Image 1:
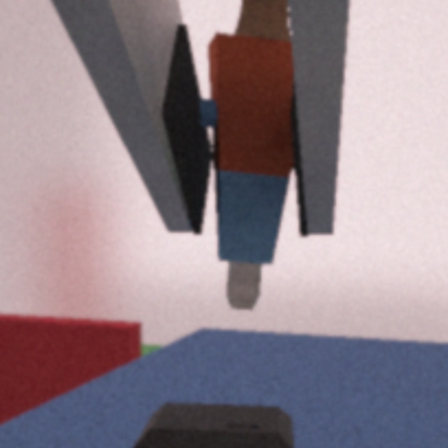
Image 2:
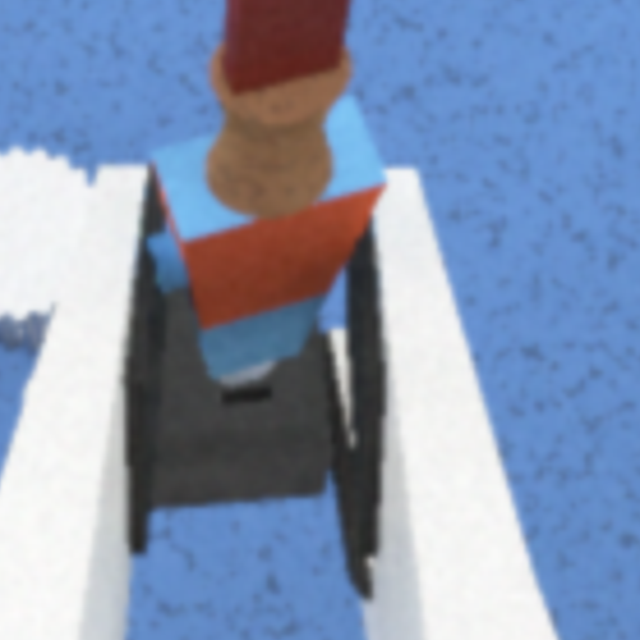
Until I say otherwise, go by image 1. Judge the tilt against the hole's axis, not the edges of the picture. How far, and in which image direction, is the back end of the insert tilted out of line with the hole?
3° to the right
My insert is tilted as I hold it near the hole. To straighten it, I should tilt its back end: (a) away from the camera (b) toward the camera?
b
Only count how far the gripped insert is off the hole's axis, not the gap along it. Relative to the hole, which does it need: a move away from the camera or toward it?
away
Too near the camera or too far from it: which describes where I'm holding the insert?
Too near the camera.
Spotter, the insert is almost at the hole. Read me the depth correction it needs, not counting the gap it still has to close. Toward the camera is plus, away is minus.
-3.3 mm
